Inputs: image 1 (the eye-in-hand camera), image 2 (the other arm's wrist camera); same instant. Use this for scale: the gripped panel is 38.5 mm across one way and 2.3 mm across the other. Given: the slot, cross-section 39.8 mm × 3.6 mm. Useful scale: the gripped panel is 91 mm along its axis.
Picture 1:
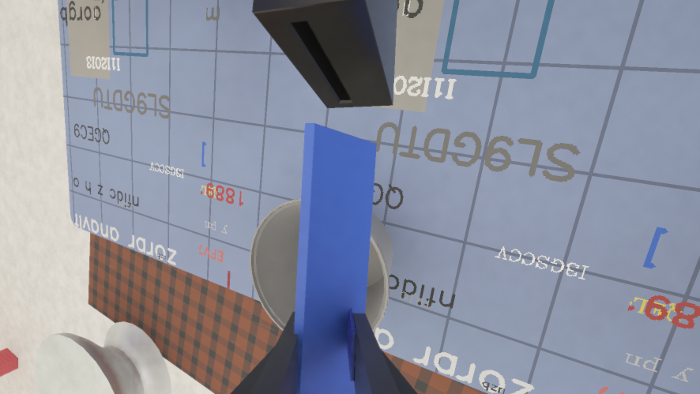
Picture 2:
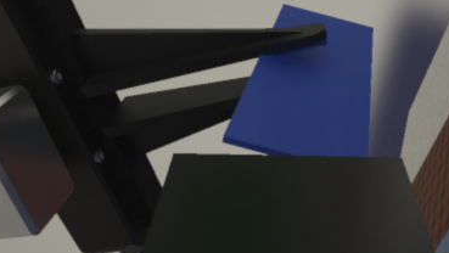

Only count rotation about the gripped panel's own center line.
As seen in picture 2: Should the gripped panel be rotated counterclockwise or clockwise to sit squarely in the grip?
Counterclockwise
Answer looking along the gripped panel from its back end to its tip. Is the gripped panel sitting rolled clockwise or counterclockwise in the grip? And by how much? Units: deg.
26.8 deg counterclockwise
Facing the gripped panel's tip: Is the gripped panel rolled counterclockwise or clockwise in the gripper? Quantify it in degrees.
26.8 deg clockwise
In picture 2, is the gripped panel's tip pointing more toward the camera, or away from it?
Toward
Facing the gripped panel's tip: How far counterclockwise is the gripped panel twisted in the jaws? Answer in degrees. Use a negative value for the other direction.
-26.8
